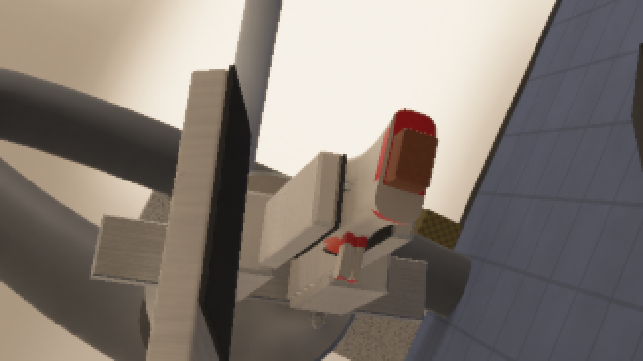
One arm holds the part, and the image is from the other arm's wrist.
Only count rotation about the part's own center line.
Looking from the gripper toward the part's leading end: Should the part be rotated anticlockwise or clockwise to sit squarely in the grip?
Clockwise

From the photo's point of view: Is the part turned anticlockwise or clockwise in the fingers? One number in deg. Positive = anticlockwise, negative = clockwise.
-6.6

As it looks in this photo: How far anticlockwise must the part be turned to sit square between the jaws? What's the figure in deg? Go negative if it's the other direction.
6.6
